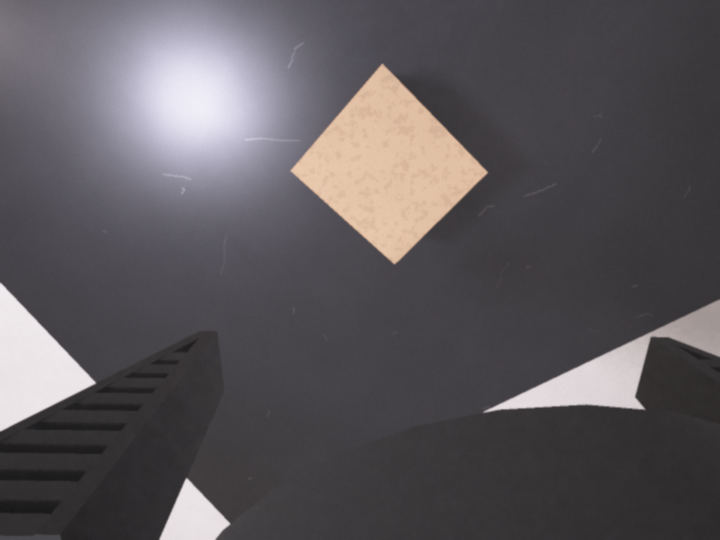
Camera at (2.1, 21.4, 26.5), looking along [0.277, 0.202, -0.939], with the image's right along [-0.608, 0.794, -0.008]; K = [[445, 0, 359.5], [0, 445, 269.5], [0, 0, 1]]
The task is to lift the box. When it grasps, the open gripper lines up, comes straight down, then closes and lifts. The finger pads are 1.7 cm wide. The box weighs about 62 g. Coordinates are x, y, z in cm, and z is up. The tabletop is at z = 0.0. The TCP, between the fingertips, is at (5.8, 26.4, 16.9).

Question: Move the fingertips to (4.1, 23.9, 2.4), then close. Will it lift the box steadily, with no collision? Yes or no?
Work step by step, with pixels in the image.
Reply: Open fingertips: (280, 167) and (476, 169)
Their height above the table: 2.4 cm
Way in: clear.
The fingers overlap it by 4.3 cm from their tips.
Width at the pads: 8.5 cm
Once gripped, the pads press on it head-on.
Weight: about 62 g
Center of mass: (385, 162), 0.4 cm horizontally from the middle of where it's gripped
The pads can hold that.
Answer: Yes
